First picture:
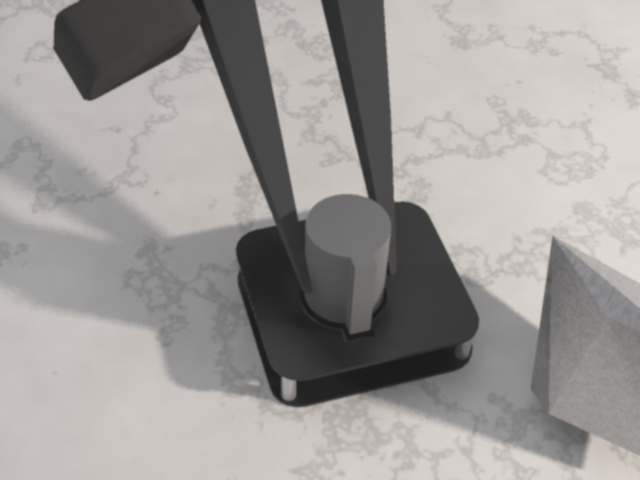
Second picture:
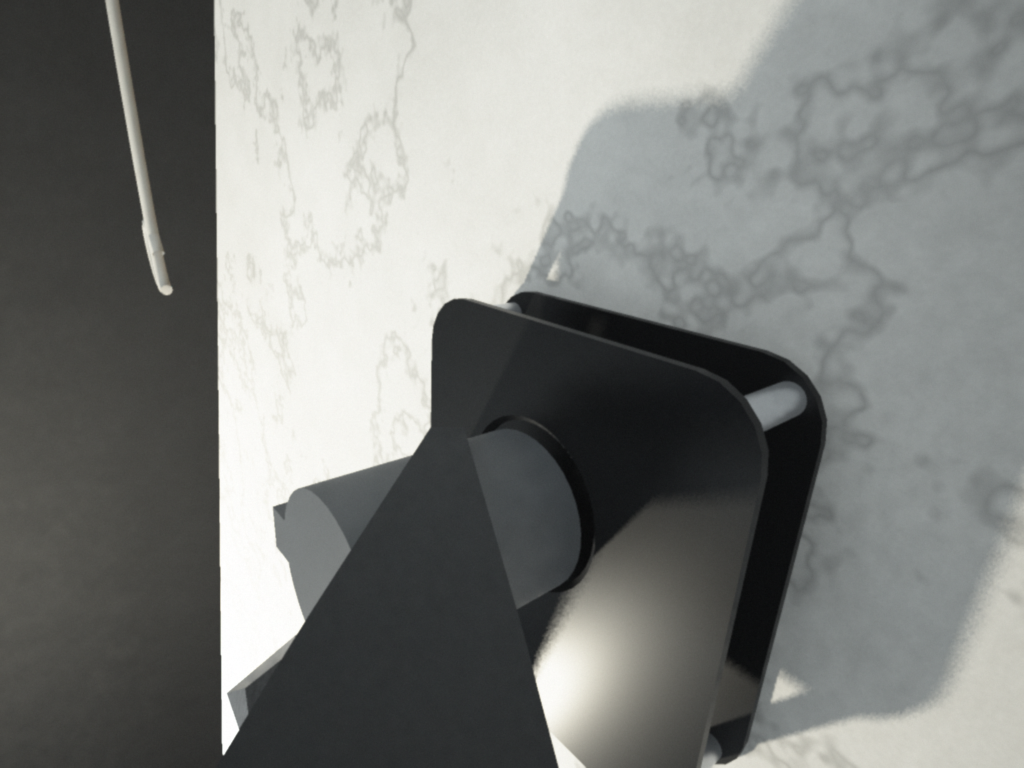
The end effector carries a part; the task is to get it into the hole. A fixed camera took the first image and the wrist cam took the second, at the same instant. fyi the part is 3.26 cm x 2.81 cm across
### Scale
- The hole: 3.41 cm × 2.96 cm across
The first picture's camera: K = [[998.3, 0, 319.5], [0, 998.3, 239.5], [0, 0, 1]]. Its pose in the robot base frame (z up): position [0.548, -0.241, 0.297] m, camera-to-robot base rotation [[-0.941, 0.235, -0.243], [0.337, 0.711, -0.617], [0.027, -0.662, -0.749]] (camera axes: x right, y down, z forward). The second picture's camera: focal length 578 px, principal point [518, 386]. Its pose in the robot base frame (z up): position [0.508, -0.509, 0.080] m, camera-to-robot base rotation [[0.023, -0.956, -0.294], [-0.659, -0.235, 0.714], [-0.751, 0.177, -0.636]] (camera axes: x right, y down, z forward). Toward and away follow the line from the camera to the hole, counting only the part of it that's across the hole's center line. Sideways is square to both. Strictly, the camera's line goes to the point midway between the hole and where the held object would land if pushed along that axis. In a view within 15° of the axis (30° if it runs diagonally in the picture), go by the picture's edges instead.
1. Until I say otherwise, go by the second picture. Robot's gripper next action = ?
It's lined up and straight, so slide it straight in.
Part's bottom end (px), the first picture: [343, 291]
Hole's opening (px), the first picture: [342, 294]
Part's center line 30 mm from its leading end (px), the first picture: [347, 234]
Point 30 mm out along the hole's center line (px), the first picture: [346, 238]
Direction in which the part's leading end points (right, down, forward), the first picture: [-0.03, 0.66, 0.75]
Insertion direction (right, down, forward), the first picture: [-0.03, 0.66, 0.75]
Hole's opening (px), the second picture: [526, 503]
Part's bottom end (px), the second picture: [520, 508]
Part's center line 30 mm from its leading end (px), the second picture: [359, 575]
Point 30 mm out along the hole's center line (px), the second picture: [369, 568]
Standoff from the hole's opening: 2 mm
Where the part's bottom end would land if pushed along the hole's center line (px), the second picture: [527, 505]
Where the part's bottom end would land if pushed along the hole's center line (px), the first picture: [343, 293]
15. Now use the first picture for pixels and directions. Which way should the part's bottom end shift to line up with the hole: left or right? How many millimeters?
0 mm
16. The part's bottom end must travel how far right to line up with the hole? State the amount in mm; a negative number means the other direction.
0
